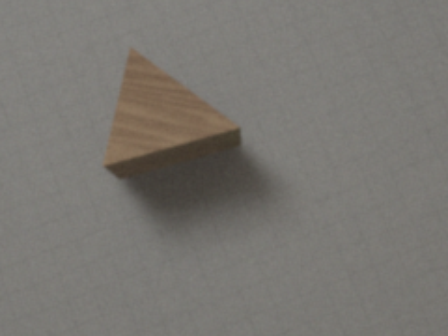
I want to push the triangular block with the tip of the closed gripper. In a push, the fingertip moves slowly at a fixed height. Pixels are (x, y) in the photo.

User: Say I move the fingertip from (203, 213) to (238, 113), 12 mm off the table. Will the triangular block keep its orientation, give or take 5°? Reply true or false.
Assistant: false
